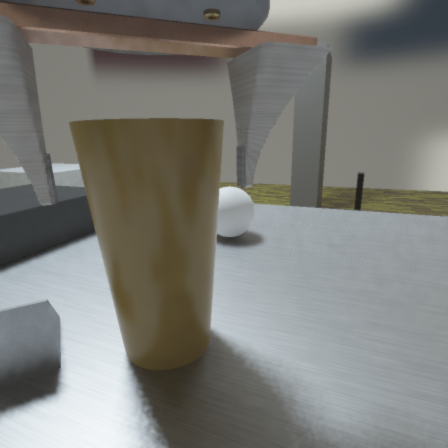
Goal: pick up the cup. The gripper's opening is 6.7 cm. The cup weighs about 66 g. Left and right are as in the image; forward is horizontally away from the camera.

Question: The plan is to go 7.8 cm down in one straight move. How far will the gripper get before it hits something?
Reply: About 2.4 cm
